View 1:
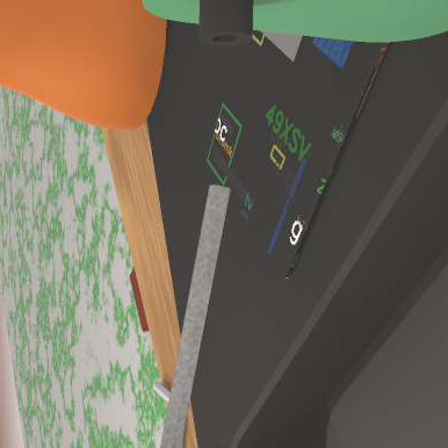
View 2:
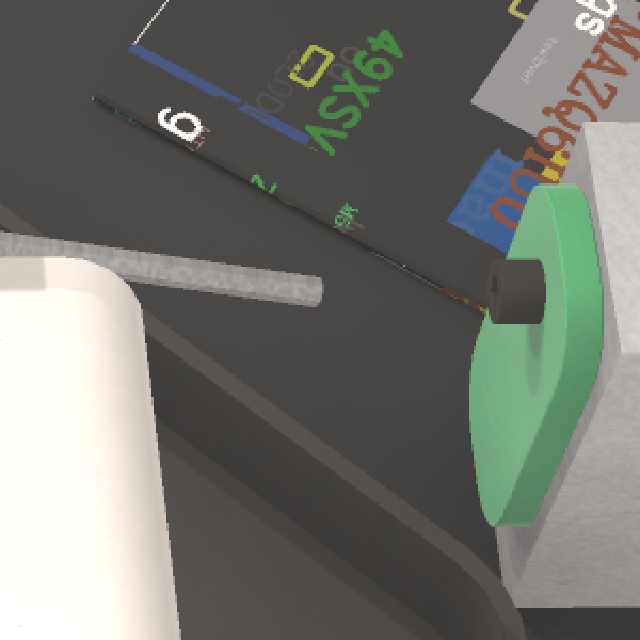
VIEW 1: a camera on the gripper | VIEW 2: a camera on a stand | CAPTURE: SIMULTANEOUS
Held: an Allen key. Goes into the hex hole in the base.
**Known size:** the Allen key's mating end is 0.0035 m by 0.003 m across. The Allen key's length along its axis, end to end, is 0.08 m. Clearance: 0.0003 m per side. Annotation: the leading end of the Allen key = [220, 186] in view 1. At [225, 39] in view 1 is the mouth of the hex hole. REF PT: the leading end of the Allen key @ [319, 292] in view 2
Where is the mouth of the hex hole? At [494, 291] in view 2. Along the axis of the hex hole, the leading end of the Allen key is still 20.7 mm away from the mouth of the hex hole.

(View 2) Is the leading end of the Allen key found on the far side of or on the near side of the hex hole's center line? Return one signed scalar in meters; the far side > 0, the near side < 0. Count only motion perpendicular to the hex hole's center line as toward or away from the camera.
-0.0009

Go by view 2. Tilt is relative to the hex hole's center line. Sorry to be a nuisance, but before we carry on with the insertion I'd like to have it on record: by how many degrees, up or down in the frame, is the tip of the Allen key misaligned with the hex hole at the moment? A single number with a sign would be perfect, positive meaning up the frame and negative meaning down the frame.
-8°

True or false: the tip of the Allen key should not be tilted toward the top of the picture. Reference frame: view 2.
False

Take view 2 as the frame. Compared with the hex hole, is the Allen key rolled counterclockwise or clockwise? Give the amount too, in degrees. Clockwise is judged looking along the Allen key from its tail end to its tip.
Counterclockwise, 21 degrees

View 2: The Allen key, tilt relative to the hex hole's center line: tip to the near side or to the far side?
Far side
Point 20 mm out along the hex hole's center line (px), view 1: [223, 181]
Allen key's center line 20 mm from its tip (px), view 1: [195, 317]
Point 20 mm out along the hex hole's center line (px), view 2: [324, 292]
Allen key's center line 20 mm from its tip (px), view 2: [151, 268]
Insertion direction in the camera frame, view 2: [1.00, 0.00, 0.09]
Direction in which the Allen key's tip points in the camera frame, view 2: [0.97, 0.14, 0.19]
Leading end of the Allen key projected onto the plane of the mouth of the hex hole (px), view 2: [495, 292]
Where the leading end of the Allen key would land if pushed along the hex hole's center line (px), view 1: [222, 37]

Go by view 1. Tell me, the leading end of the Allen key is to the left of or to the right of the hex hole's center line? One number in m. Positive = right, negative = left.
-0.0004
